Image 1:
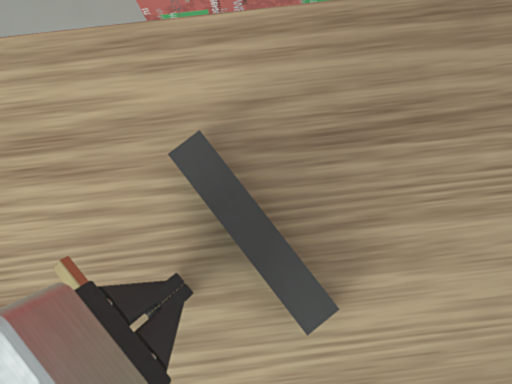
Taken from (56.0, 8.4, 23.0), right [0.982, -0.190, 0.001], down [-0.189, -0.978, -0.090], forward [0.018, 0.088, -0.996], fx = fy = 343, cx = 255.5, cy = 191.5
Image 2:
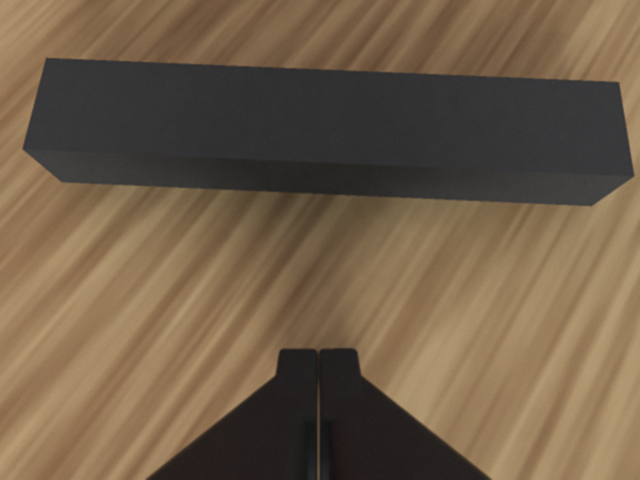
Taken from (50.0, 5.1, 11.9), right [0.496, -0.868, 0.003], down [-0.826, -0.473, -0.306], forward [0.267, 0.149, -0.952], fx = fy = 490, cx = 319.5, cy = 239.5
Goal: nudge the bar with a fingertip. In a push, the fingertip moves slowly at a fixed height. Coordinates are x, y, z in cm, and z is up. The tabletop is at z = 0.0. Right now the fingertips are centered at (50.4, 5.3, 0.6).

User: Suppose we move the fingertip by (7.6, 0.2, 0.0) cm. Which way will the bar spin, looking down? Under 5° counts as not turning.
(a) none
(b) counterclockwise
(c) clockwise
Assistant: b
